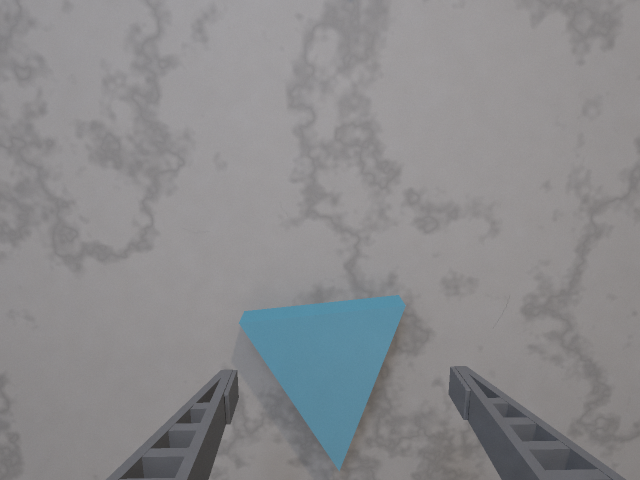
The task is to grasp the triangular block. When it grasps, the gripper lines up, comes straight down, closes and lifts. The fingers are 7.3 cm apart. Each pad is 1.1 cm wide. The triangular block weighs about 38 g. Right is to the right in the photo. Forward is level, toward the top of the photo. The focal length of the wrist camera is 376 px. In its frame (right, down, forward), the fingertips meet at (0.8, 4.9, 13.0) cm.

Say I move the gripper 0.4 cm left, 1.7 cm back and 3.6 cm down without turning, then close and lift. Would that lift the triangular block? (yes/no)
no
